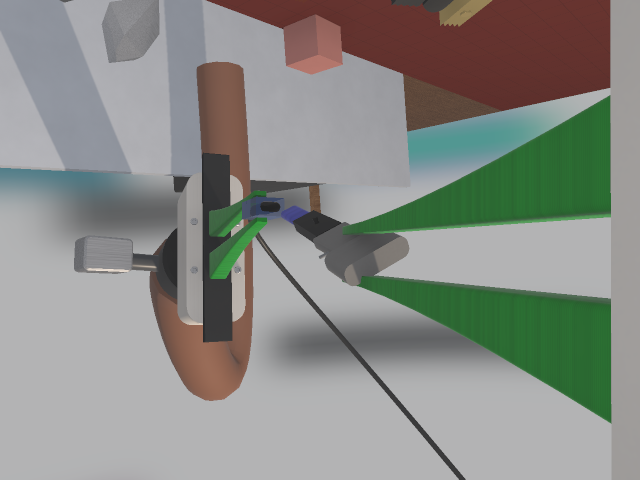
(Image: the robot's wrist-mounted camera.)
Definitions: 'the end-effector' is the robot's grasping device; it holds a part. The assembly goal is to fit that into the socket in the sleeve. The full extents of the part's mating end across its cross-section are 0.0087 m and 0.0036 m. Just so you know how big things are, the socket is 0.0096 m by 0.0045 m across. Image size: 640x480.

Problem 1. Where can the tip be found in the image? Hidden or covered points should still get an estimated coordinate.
(289, 211)
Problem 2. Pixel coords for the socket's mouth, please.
(270, 206)
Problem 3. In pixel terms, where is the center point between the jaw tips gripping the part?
(349, 254)
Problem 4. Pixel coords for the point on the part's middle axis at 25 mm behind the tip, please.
(312, 224)
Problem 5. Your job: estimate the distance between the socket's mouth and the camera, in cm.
23.9 cm
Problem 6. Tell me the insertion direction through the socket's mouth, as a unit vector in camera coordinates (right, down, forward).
[-0.38, 0.03, 0.92]
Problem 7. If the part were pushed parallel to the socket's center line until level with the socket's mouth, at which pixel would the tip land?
(274, 215)
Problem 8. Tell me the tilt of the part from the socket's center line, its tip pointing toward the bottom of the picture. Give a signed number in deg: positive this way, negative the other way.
-16
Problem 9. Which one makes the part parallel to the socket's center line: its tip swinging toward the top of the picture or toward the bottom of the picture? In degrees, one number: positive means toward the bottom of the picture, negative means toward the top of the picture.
+16
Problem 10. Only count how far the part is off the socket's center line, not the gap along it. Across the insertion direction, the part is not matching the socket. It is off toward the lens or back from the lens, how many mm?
Back from the lens, 1.0 mm.
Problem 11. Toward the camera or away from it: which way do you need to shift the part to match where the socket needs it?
Toward
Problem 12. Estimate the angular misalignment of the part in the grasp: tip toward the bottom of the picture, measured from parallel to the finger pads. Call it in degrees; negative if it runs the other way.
-16
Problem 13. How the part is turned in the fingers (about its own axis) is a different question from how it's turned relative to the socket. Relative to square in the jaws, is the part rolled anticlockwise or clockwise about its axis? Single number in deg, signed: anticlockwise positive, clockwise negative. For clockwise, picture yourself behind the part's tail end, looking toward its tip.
+30
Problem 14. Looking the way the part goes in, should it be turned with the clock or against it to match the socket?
With it
